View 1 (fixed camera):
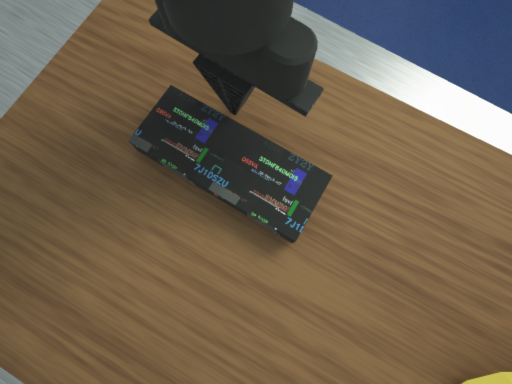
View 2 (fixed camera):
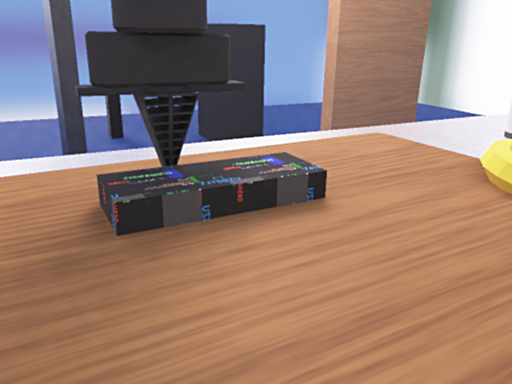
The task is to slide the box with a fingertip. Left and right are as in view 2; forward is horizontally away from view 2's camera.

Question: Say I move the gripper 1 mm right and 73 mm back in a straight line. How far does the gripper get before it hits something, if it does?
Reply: About 9 mm
